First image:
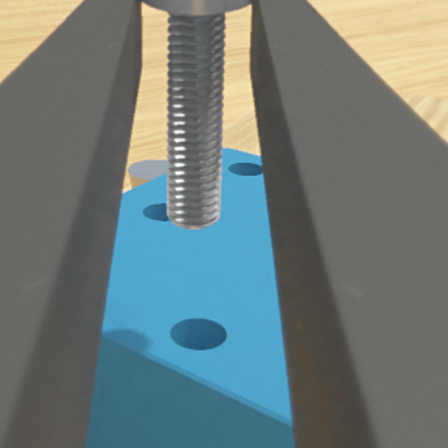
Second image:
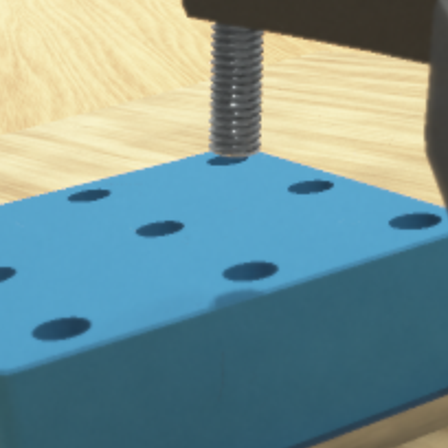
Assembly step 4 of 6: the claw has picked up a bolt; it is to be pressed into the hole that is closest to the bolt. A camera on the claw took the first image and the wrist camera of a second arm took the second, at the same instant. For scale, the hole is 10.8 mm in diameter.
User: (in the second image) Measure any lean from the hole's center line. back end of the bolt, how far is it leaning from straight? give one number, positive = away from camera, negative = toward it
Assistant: -4.8°

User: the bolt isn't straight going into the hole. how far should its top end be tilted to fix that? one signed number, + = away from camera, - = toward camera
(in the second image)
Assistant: +4.8°

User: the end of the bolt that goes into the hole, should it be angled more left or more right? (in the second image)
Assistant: right

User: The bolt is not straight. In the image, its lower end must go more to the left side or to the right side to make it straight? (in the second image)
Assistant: right

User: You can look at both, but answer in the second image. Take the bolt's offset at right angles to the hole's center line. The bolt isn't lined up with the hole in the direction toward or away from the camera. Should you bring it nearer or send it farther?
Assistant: Farther
